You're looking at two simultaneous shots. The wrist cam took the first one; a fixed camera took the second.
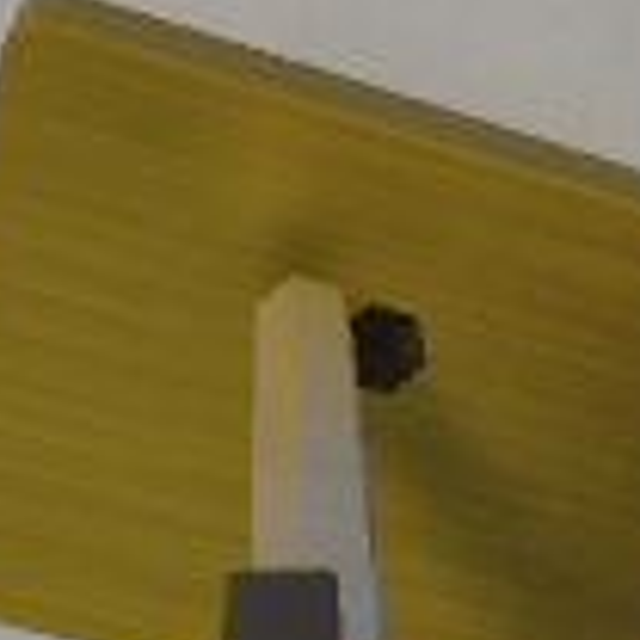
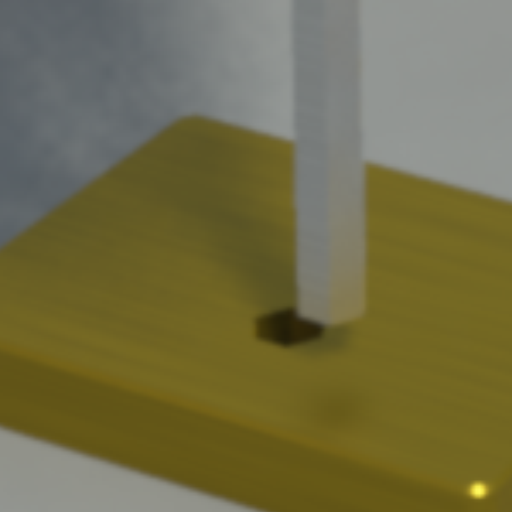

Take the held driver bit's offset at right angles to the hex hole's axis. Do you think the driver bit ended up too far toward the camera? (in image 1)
Yes
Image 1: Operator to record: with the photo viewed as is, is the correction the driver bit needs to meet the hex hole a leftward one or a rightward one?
Rightward
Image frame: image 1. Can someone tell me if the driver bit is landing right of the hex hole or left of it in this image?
It's landing left of it.
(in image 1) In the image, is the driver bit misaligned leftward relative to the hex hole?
Yes
